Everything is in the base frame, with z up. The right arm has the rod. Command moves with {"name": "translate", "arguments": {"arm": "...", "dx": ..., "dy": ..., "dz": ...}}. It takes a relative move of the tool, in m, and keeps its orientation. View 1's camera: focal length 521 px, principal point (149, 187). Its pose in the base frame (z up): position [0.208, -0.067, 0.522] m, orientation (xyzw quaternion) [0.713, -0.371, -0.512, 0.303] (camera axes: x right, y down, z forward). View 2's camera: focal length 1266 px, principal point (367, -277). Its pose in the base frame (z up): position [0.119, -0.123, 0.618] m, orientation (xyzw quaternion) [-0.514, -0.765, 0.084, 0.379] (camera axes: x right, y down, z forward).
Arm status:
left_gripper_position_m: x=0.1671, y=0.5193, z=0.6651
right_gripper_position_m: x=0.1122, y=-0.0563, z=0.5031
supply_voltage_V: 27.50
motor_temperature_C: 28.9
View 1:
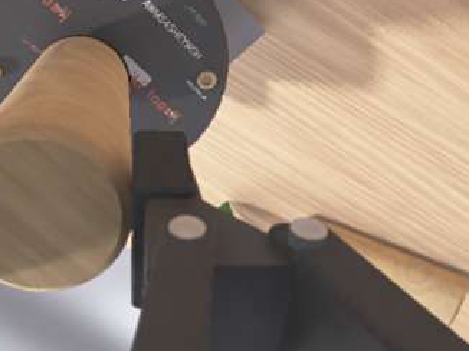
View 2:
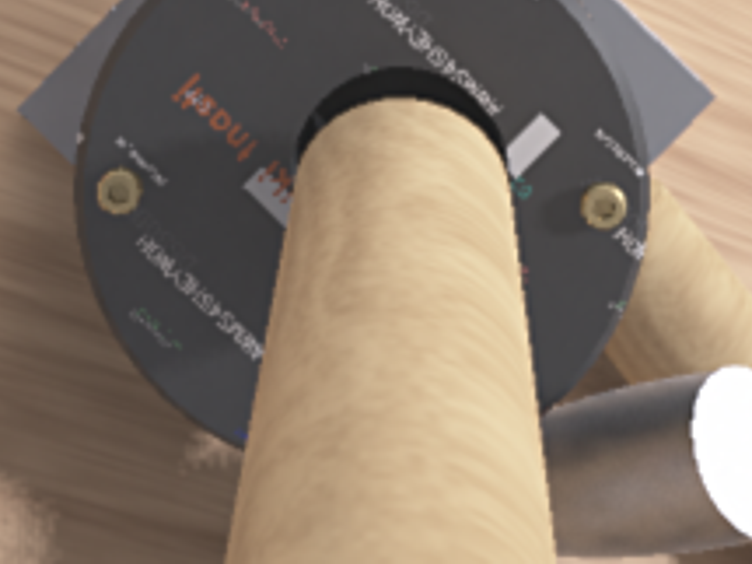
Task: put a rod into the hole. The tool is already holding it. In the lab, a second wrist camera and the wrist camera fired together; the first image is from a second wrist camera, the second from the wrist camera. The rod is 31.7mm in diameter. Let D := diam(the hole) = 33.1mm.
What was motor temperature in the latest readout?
28.9 C
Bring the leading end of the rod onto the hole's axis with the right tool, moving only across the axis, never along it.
{"name": "translate", "arguments": {"arm": "right", "dx": -0.0007, "dy": -0.0006, "dz": 0.0005}}
